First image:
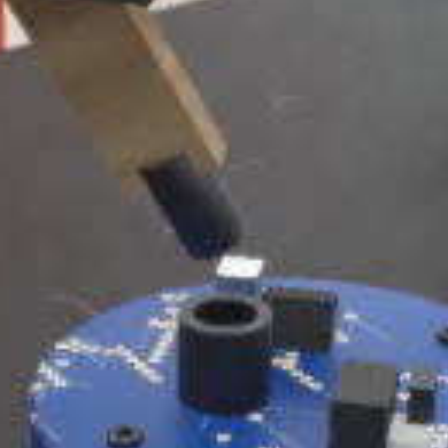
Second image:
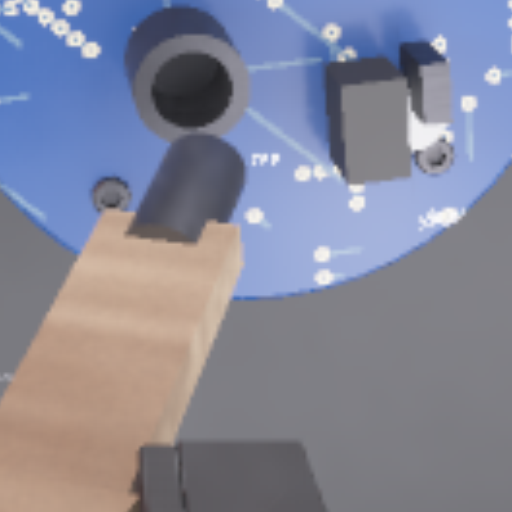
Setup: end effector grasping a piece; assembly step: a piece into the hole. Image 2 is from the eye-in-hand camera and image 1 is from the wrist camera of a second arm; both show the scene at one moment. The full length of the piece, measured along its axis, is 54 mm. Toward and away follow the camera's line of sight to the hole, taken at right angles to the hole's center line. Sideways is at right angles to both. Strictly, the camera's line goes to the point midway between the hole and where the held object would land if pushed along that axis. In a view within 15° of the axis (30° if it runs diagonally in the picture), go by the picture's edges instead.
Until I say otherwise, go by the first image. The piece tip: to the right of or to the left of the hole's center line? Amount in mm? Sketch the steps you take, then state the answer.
Tip at (217, 239), hole at (225, 313)
Gap along the axis ≈ 10.6 mm
Pushed straight in, it lands at (216, 325)
Its miss has a component of 9.3 px to the left
Scale that way ≈ 8.79 px/mm
Offset = 9.3 / 8.79 = 1.1 mm
So: left, 1.1 mm
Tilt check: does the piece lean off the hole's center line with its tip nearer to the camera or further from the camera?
further
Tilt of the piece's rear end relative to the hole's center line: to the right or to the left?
left
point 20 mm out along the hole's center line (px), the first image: (229, 148)
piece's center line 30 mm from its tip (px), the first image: (83, 15)
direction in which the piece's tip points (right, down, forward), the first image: [0.44, 0.69, 0.57]
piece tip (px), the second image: (206, 165)
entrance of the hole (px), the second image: (192, 90)
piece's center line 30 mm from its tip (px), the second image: (86, 421)
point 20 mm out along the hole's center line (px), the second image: (223, 167)
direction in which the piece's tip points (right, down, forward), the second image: [0.35, -0.52, 0.77]
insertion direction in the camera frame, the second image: [-0.04, -0.27, 0.96]
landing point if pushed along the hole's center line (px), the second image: (191, 125)
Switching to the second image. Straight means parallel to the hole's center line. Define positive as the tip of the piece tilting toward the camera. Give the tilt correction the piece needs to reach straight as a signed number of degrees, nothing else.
-9
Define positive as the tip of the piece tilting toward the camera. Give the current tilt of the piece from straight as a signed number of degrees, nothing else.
9
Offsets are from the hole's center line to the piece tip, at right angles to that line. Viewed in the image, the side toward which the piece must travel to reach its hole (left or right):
Right
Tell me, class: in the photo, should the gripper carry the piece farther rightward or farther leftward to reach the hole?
It should carry it farther rightward.
